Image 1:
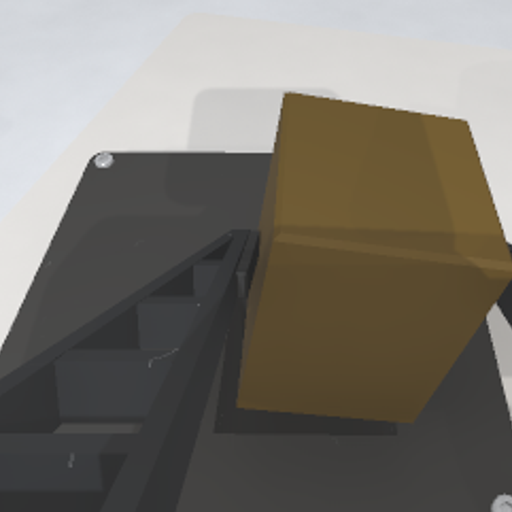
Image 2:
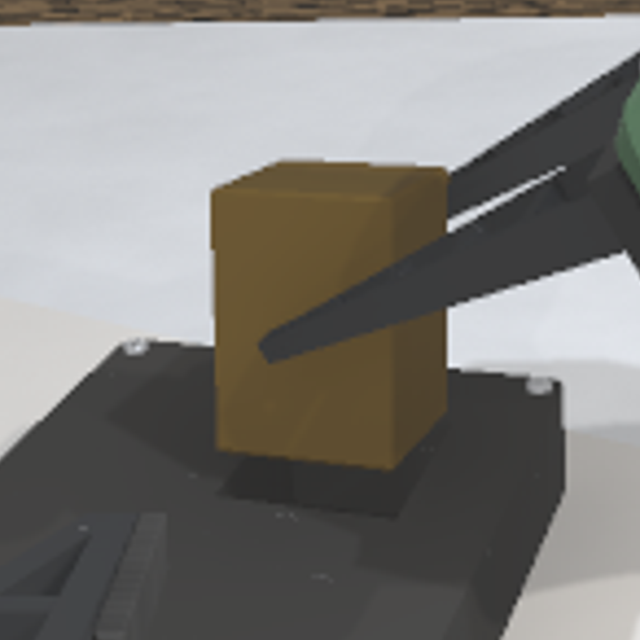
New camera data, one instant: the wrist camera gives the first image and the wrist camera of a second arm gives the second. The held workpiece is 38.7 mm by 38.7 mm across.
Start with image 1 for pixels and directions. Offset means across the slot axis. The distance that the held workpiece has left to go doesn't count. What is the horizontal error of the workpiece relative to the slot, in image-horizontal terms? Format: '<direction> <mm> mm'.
right 4.2 mm
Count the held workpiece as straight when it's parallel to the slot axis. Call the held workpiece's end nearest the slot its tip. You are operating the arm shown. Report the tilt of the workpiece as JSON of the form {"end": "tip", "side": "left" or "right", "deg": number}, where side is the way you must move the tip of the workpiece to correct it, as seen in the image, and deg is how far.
{"end": "tip", "side": "right", "deg": 11}
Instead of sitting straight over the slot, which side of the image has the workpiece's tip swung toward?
Left
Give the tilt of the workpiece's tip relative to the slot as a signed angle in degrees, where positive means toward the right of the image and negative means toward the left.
-11°
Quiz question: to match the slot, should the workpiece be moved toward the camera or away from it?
Toward it
